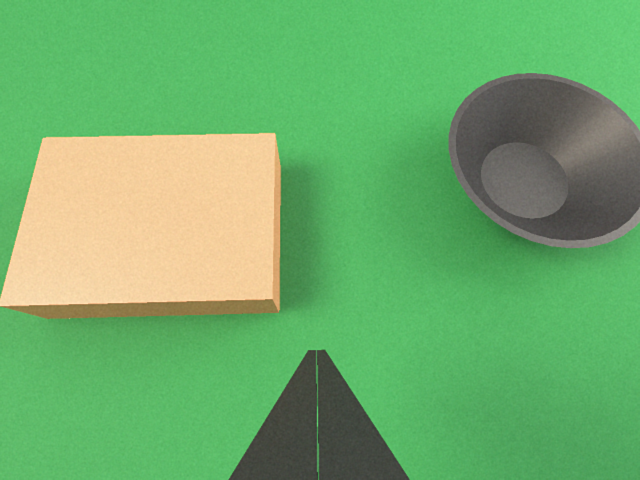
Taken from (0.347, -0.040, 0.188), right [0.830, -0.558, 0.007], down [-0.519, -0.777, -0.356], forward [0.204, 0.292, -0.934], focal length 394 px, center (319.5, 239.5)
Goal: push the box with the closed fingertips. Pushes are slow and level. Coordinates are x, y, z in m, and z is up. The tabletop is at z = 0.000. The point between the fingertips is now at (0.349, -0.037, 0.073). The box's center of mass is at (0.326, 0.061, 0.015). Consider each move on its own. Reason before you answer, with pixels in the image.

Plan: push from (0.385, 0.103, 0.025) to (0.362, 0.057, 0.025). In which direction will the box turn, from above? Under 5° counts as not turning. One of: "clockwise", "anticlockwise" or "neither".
Center of mass: (161, 225)
Path: (223, 97) to (226, 184)
Looking along the push, its line passes 0.033 m left of the center of mass.
Pushing on the left turns it clockwise.
Answer: clockwise

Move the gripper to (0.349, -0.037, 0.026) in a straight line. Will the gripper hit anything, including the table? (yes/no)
Path of the gripper's tip: (317, 375) to (317, 379)
Height above the table: 0.073 m to 0.026 m
Nothing is in the way.
Answer: no

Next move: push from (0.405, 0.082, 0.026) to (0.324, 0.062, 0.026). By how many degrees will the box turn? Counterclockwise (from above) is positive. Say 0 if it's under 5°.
Center of mass: (161, 225)
Path: (278, 106) to (147, 217)
Looking along the push, its line passes 0.001 m right of the center of mass.
The fingertip meets that side 44° from head-on, so it slides along it, and the force ends up left of the center of mass.
That turns it clockwise.
Answer: -18

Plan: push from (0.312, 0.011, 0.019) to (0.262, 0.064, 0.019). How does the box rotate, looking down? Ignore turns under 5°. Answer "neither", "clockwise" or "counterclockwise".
Center of mass: (161, 225)
Path: (180, 332) to (20, 293)
Looking along the push, its line passes 0.045 m left of the center of mass.
Pushing on the left turns it clockwise.
Answer: clockwise
